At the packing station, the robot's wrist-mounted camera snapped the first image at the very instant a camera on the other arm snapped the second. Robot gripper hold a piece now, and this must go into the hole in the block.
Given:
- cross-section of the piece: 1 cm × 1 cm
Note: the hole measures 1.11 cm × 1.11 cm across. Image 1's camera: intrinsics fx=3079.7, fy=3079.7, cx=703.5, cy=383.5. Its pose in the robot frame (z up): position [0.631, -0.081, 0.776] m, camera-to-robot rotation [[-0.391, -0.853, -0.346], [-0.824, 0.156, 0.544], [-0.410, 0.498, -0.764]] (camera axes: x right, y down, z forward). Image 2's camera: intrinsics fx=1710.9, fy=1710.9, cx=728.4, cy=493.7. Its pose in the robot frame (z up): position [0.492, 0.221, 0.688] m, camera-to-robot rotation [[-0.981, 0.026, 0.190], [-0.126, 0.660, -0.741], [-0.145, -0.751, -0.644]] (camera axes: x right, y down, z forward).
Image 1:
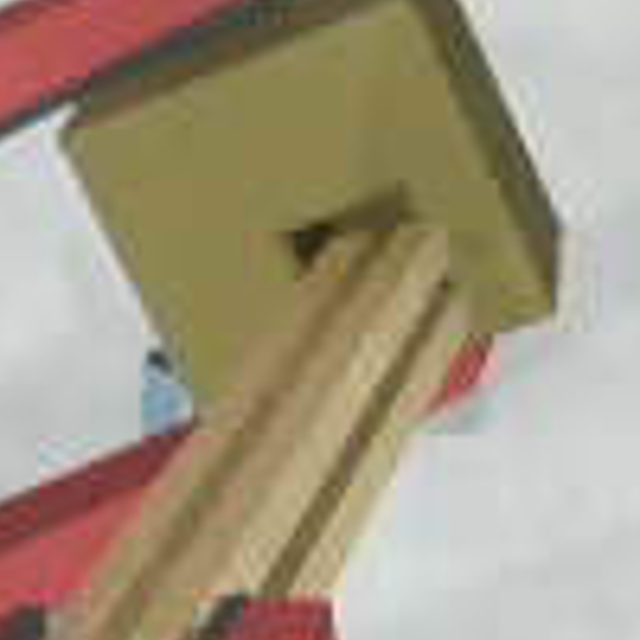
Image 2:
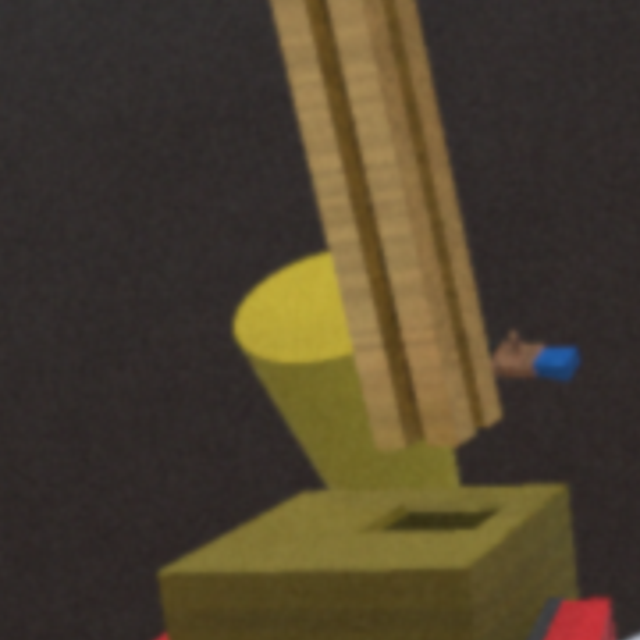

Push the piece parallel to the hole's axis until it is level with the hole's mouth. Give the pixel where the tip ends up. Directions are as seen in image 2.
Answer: (448, 507)
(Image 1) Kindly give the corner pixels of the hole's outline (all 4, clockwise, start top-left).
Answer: (285, 237), (399, 191), (450, 300), (337, 345)
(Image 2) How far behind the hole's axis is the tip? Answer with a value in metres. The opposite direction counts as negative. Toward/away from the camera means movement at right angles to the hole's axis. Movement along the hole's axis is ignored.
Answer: 0.0037
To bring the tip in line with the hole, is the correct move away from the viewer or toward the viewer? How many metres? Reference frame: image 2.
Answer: 0.0037 m toward
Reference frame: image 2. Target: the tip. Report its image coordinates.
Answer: (439, 433)
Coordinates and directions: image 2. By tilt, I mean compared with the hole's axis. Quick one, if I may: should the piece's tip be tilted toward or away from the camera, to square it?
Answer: Toward
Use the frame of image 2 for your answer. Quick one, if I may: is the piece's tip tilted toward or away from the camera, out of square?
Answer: Away
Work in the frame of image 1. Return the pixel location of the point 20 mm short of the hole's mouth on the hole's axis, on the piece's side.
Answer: (349, 349)
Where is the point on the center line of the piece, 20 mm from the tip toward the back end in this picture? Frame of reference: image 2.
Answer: (399, 250)
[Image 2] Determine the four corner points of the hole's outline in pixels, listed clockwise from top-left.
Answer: (368, 530), (407, 505), (502, 502), (469, 528)
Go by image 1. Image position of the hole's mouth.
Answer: (368, 269)
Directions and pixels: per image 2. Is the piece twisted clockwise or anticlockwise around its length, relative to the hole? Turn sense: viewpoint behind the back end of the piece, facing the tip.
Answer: clockwise
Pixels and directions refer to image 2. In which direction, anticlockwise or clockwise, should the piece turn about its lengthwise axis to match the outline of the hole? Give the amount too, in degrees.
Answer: 9° anticlockwise
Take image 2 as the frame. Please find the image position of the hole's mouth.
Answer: (437, 516)
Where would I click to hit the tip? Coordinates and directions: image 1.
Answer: (400, 282)
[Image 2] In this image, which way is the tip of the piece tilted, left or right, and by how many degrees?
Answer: Right, 6 degrees
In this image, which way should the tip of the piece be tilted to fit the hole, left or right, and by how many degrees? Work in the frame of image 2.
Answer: Left, 6 degrees
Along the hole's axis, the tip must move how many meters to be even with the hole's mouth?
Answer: 0.0083 m
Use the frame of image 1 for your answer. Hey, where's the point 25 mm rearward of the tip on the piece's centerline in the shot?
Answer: (340, 380)
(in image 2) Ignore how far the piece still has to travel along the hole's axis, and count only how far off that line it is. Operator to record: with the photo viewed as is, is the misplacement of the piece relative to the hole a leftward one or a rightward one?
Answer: Rightward
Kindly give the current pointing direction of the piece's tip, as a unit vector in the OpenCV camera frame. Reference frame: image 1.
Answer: [0.10, -0.34, 0.94]
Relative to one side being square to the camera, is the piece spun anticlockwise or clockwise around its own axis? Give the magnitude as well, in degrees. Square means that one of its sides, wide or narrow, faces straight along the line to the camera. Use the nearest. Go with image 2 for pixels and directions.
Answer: 32° clockwise
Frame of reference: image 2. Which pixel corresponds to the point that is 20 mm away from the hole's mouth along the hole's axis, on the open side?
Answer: (416, 329)
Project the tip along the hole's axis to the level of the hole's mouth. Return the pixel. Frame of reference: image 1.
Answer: (407, 251)
